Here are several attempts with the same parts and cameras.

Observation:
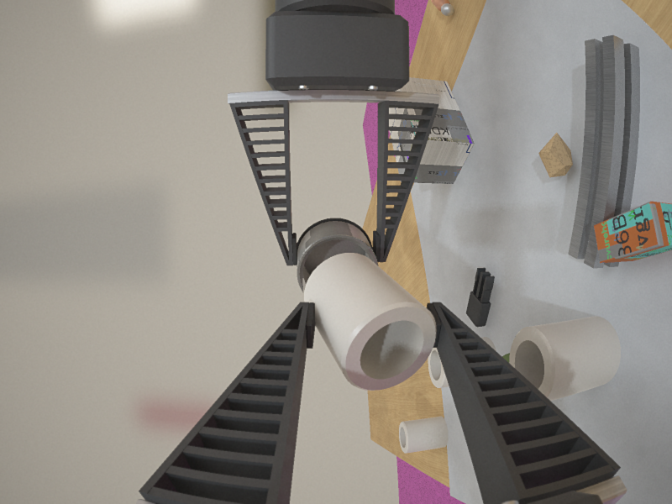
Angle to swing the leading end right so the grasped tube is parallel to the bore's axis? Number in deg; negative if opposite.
14.4

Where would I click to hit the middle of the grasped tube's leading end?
(344, 291)

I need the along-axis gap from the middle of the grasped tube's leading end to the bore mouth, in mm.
34.1 mm

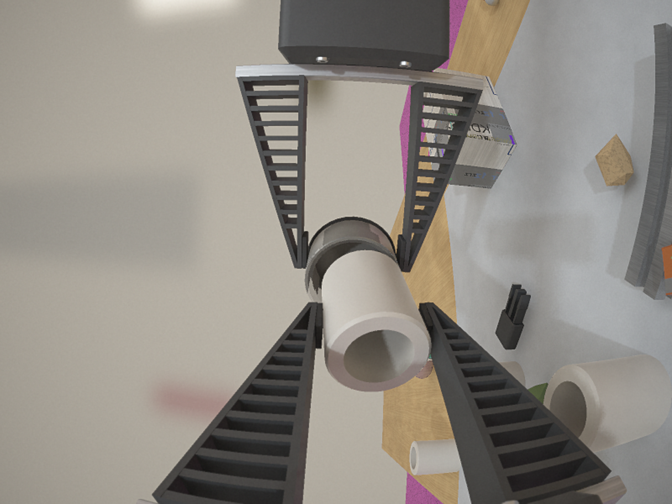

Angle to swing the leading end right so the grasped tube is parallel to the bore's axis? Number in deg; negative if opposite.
3.5

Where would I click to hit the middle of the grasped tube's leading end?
(363, 287)

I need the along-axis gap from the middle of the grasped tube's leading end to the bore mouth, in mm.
4.5 mm

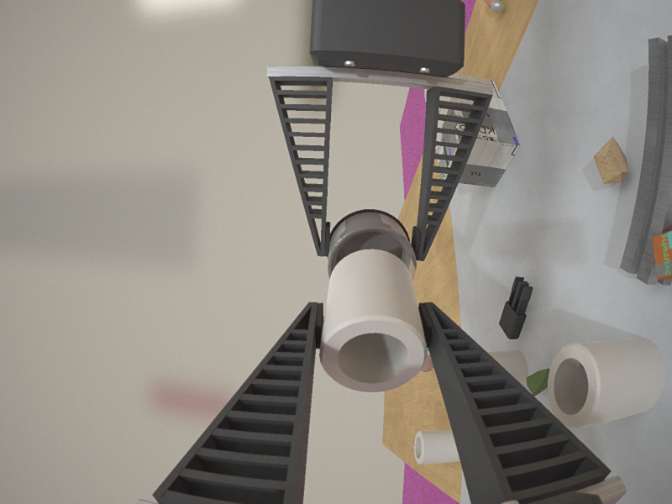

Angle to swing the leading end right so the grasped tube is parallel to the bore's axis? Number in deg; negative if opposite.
-3.8

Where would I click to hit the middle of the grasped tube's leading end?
(370, 286)

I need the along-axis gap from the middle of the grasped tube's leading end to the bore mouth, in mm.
18.9 mm
